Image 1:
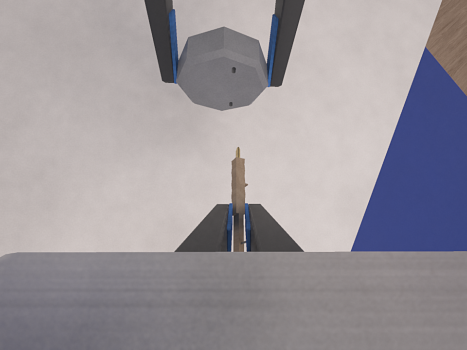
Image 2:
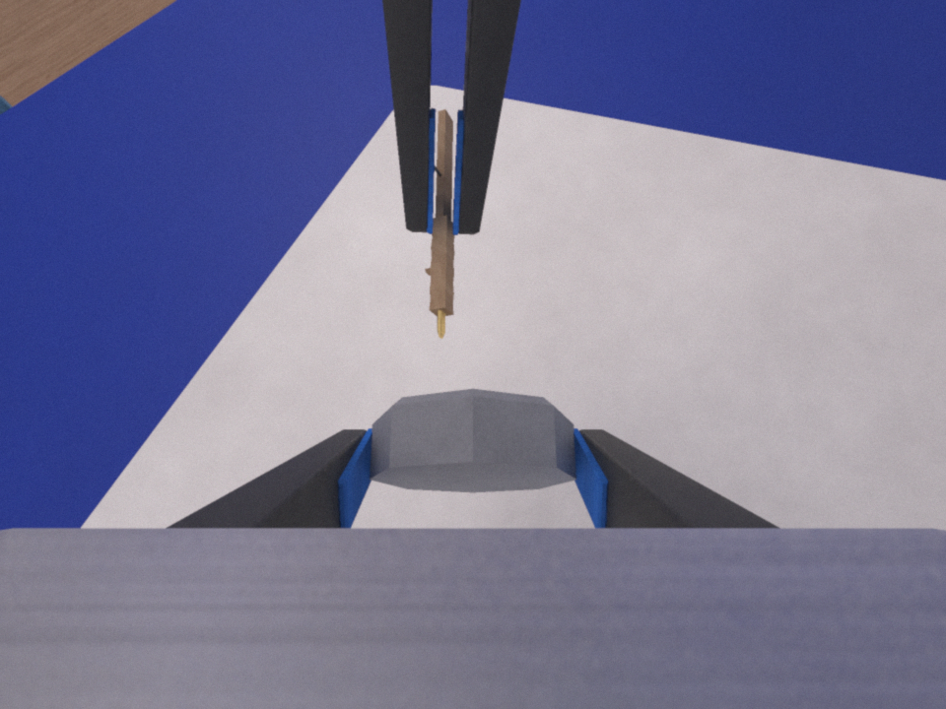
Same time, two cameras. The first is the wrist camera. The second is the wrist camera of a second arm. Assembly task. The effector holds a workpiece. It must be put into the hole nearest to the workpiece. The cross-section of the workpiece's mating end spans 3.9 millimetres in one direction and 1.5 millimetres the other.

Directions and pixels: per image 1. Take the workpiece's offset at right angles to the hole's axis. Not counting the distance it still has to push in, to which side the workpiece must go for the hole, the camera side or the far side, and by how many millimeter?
To the camera side, 1.8 mm.

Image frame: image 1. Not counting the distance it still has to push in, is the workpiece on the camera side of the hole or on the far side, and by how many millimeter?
On the far side, 1.8 mm.

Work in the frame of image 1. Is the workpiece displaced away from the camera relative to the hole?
Yes

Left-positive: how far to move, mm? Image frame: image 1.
4.0 mm

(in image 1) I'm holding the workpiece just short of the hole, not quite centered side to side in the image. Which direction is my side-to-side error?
Rightward.

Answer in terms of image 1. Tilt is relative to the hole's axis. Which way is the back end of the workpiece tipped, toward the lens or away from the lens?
Toward the lens

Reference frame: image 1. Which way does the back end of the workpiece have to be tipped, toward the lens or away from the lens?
Away from the lens
